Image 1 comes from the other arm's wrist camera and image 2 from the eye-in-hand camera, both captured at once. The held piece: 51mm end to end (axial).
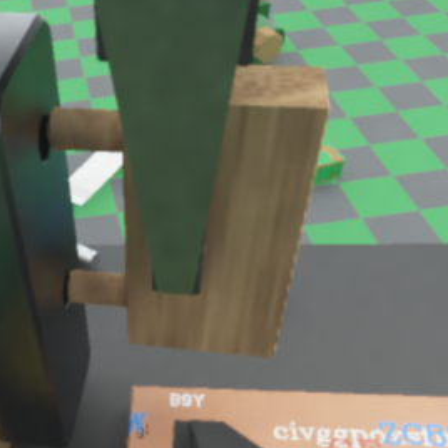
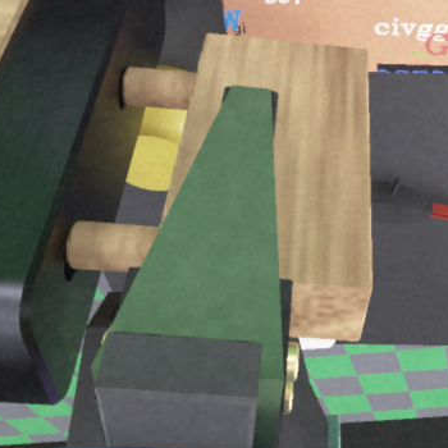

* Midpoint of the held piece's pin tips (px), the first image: [62, 215]
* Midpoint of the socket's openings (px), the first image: [57, 222]
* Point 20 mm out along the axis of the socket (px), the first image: [147, 229]
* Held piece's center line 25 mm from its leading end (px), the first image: [174, 223]
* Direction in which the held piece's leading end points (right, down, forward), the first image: [-0.98, -0.10, 0.16]
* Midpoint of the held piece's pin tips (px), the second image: [102, 156]
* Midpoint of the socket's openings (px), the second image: [100, 164]
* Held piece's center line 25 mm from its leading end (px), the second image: [233, 167]
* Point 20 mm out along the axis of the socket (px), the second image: [204, 172]
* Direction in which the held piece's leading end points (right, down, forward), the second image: [-0.99, -0.09, -0.08]
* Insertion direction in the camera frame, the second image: [-0.99, -0.09, -0.08]
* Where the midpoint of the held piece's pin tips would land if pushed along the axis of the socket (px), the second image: [98, 156]
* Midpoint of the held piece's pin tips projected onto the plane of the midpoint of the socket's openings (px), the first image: [59, 215]
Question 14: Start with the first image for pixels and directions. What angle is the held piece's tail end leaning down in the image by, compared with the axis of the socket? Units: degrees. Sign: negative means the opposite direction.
0
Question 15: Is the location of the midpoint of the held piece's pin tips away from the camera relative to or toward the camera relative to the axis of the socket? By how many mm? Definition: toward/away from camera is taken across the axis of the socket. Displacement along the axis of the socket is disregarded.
Away, 1.8 mm
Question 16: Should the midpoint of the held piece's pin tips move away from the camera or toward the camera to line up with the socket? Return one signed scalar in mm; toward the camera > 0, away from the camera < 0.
1.8
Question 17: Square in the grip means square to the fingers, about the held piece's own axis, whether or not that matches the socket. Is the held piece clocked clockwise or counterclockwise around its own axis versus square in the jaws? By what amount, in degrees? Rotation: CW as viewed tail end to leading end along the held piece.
0 deg
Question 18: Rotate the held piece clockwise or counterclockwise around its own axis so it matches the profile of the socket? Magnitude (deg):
Counterclockwise, 4 deg
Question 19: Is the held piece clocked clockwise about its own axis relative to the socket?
Yes
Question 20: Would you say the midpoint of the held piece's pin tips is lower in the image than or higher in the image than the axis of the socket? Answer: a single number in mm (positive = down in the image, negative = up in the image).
-1.6
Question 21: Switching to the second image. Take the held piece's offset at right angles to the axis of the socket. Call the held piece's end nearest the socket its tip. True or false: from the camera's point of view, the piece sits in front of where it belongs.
True
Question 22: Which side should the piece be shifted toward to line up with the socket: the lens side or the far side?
the far side
